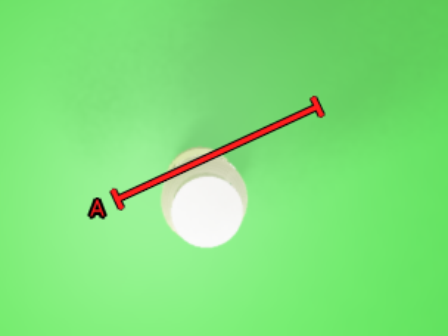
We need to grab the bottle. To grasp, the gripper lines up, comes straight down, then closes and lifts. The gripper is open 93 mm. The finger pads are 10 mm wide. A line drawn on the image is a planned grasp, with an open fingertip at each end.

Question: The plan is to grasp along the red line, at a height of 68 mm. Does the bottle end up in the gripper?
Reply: No
